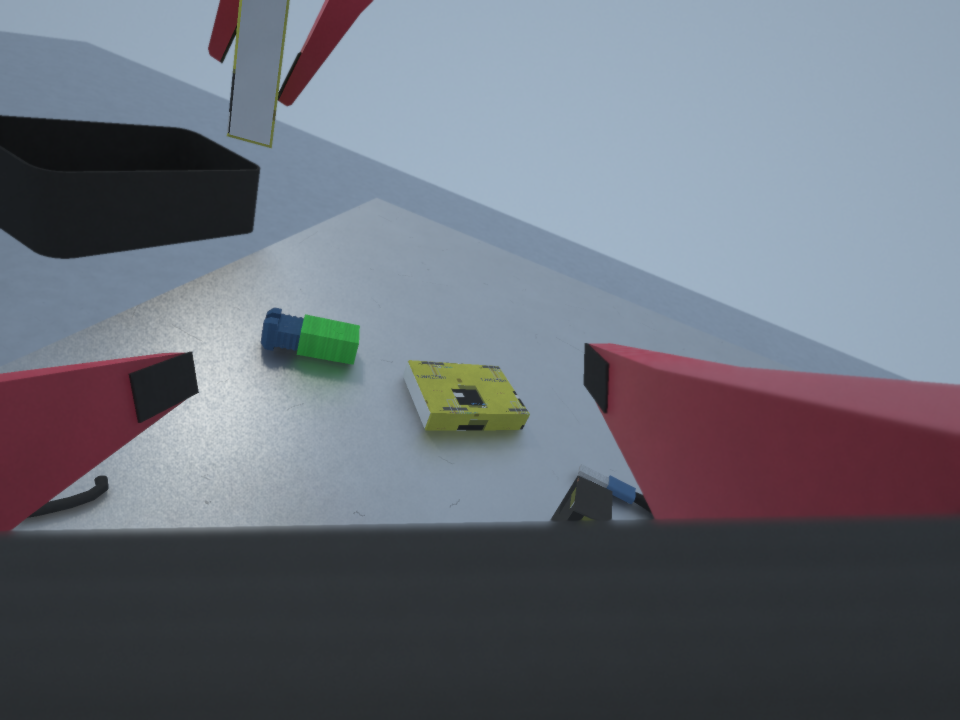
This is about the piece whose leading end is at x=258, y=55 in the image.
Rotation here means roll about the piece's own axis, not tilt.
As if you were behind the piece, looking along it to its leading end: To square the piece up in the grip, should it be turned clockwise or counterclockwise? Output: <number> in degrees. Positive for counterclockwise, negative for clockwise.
18
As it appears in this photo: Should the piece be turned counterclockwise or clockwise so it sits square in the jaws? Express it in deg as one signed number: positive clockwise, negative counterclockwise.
18
